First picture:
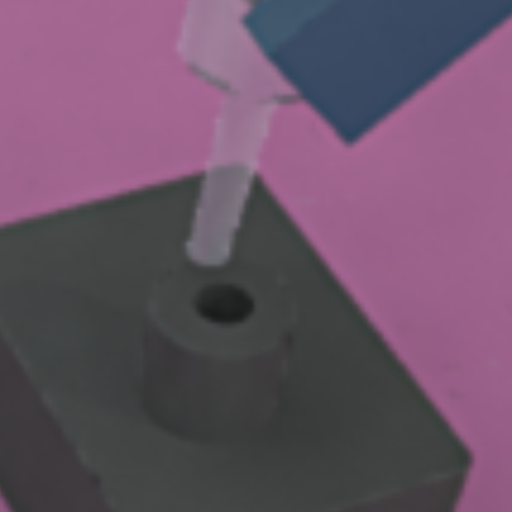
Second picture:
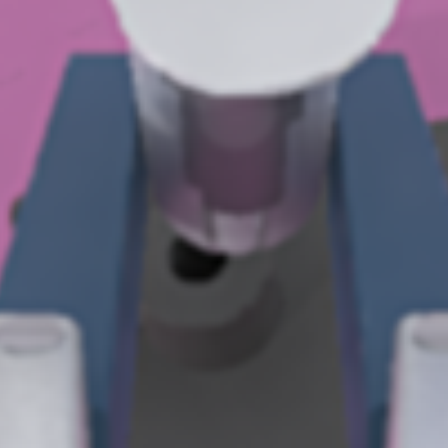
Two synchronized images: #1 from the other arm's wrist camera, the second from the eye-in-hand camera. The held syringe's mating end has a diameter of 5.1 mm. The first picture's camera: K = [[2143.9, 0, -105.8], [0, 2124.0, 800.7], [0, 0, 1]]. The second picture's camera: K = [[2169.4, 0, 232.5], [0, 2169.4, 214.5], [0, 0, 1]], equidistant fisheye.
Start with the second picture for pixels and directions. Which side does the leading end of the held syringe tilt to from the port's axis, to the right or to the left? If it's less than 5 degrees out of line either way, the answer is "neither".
neither
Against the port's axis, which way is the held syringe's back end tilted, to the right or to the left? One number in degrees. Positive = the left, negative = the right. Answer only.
-3
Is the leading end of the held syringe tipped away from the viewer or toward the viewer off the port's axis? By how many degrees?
away, 9 degrees
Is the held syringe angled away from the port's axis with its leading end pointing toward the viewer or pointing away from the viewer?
away
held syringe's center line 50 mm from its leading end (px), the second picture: [236, 62]
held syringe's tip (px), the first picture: [206, 254]
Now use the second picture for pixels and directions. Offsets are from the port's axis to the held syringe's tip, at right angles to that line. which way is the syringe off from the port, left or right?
right
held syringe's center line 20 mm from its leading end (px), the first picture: [253, 84]
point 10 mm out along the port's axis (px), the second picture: [186, 216]
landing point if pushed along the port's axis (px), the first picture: [203, 277]
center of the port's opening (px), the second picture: [197, 256]
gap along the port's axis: 0.0031 m
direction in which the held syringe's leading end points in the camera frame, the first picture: [-0.12, 0.65, 0.75]
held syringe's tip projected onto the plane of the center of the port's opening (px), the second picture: [240, 246]
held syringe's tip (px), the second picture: [237, 234]
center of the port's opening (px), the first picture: [223, 303]
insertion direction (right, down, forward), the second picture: [0.09, 0.40, 0.91]
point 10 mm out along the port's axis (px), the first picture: [237, 230]
